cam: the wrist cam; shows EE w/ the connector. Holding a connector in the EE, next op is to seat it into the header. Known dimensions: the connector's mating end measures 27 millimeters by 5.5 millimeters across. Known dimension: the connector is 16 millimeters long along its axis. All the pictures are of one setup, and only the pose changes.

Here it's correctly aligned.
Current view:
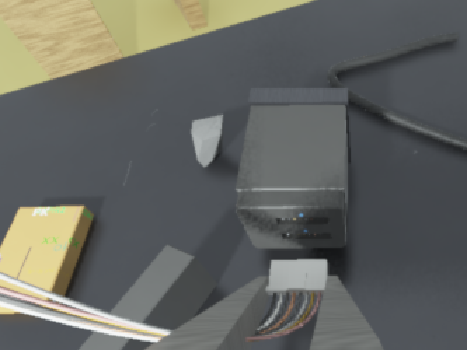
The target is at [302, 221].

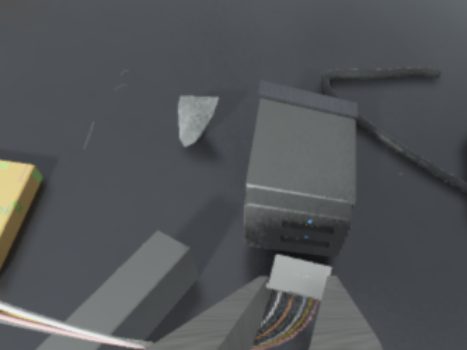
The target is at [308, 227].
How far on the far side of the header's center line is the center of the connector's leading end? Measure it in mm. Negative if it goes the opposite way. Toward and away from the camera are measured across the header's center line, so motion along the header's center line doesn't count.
-3.6
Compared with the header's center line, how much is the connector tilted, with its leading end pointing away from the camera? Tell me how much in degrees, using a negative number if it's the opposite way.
-16.8
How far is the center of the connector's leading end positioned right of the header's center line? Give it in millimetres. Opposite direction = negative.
-1.2
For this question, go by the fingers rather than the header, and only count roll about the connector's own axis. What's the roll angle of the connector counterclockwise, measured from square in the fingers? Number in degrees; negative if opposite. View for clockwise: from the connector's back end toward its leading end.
-12.4
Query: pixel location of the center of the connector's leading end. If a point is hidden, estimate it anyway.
[304, 261]
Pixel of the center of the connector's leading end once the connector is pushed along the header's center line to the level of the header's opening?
[306, 223]
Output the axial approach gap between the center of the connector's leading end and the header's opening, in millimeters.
22.7

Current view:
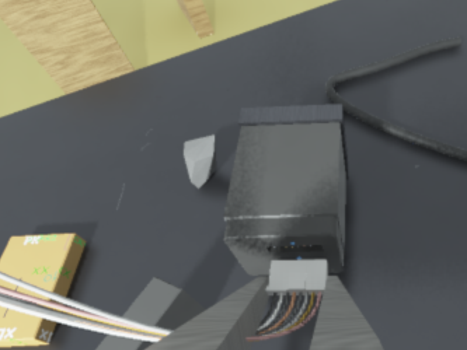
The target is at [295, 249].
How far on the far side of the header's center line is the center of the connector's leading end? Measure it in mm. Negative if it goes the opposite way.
1.7
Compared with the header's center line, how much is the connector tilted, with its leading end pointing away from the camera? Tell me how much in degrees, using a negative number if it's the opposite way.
0.0
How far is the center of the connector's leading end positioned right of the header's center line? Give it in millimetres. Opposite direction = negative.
2.8
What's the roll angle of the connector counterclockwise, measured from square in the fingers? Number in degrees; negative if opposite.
0.0
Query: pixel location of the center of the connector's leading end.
[299, 262]
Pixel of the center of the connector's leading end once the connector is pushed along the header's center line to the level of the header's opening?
[300, 251]
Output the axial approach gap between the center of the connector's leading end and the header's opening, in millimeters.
6.4

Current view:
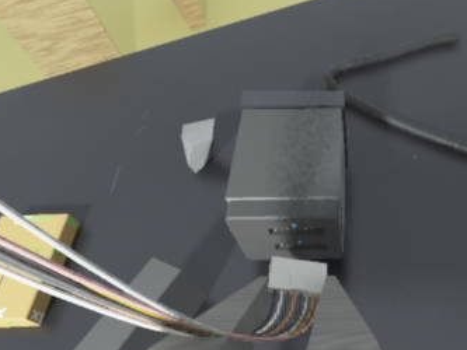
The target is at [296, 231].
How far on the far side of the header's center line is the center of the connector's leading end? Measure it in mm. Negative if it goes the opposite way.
5.1
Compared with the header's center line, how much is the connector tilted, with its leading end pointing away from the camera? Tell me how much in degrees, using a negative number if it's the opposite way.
-1.8
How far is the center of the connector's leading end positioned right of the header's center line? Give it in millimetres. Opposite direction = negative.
2.4
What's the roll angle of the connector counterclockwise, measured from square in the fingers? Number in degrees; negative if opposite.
-21.5
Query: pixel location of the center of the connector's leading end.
[299, 262]
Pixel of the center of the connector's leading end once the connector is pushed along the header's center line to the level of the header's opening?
[301, 237]
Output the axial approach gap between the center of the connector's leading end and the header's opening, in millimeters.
14.2
